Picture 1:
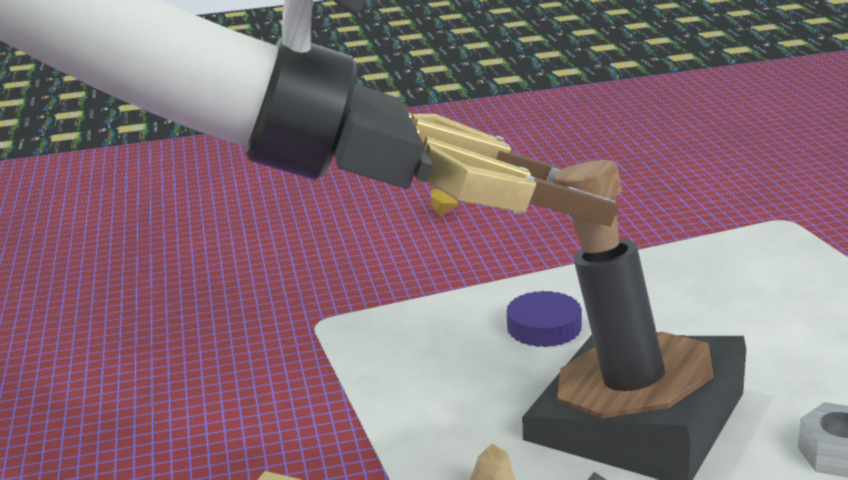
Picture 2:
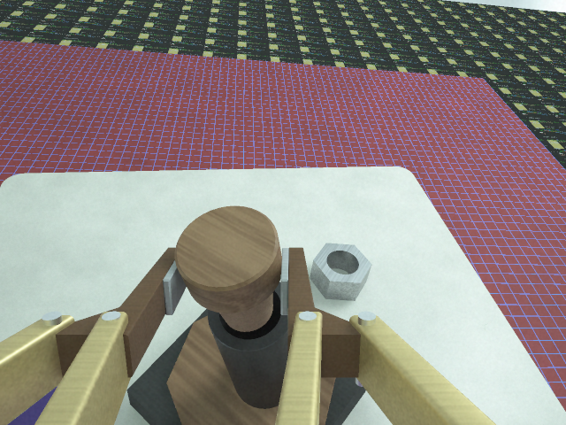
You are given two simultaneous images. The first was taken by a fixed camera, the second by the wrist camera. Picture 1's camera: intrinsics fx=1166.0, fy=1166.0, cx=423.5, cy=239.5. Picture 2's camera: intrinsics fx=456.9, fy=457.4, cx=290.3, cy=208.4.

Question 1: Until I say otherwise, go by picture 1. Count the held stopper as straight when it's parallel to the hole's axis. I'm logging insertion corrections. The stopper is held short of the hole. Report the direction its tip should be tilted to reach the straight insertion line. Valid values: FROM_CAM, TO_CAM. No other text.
FROM_CAM
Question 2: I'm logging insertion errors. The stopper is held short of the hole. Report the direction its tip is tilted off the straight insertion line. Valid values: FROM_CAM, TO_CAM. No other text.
TO_CAM
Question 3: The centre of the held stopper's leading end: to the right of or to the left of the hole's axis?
Left
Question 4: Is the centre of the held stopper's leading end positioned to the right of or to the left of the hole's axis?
Left
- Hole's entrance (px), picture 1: (605, 252)
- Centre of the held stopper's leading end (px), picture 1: (600, 246)
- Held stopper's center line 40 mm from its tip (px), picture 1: (585, 177)
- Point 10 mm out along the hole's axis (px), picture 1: (601, 235)
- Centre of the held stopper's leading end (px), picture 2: (248, 308)
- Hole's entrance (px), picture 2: (250, 309)
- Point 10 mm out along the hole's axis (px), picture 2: (247, 298)
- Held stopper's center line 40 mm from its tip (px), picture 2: (228, 251)
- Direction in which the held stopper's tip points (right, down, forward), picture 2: [0.09, 0.65, 0.76]
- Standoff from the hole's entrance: 0.40 cm
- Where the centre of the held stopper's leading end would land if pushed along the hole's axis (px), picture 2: (249, 312)
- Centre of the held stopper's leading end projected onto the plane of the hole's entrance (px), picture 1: (602, 252)
